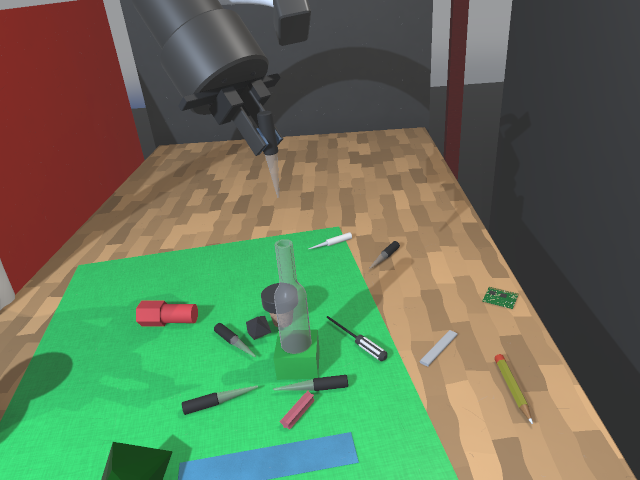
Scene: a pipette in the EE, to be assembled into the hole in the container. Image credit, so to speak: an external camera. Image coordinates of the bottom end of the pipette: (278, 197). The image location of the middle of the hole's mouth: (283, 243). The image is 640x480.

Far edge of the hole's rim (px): (283, 240)
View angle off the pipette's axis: 67.2 degrees
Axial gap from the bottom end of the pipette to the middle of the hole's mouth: 51 mm
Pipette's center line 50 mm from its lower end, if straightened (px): (272, 146)
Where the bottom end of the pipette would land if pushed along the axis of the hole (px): (284, 244)
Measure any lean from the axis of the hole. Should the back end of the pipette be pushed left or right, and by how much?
Right, 2.1°
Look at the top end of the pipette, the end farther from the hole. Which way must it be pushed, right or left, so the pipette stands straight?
Right
